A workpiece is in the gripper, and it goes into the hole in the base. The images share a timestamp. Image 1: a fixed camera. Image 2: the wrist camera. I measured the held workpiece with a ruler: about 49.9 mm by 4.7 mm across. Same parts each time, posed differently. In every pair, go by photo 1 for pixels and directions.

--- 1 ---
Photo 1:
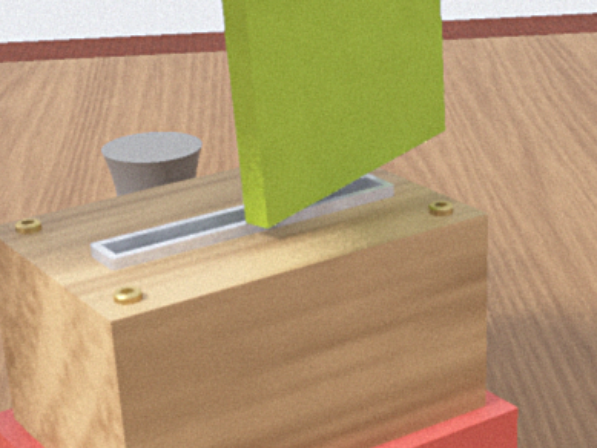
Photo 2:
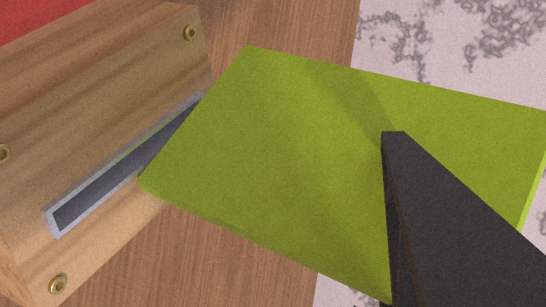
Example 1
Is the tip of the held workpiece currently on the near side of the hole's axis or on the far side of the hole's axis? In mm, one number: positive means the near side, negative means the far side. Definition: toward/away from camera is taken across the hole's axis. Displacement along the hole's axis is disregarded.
-11.6
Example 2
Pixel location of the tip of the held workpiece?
(352, 174)
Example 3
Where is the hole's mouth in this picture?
(248, 213)

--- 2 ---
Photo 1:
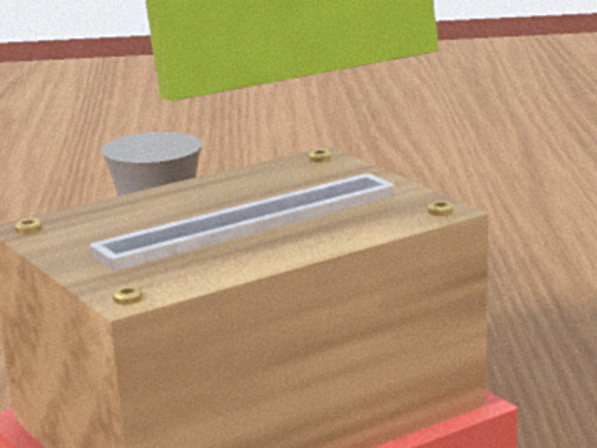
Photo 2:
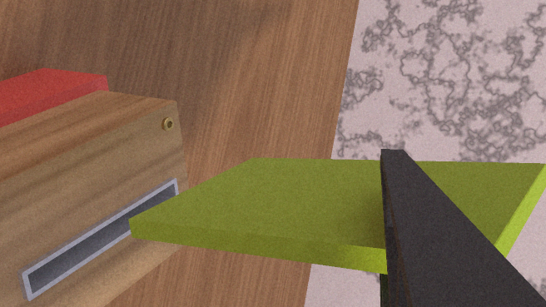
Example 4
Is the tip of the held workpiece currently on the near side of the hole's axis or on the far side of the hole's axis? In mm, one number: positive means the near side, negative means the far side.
-15.2
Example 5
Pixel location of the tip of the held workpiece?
(304, 74)
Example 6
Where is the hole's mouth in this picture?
(248, 213)

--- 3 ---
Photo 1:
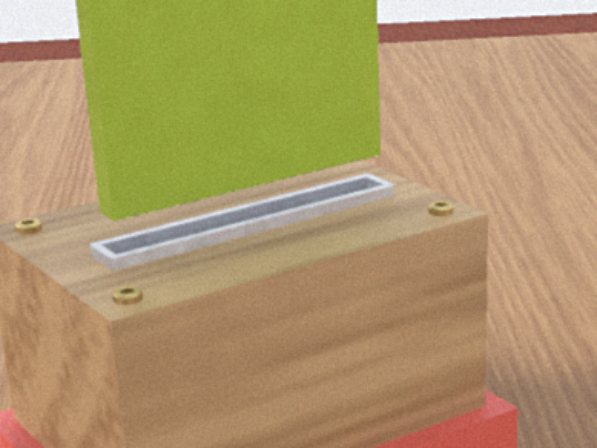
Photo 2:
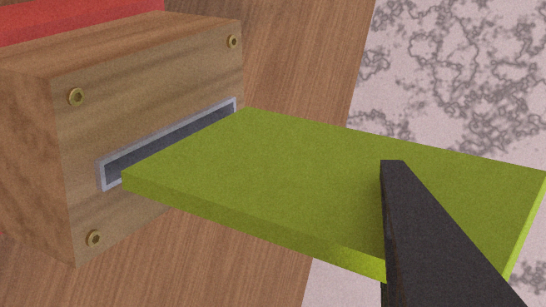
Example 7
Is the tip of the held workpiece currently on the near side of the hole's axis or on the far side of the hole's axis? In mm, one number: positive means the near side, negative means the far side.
0.0
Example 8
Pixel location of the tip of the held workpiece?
(246, 183)
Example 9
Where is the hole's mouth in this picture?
(248, 213)
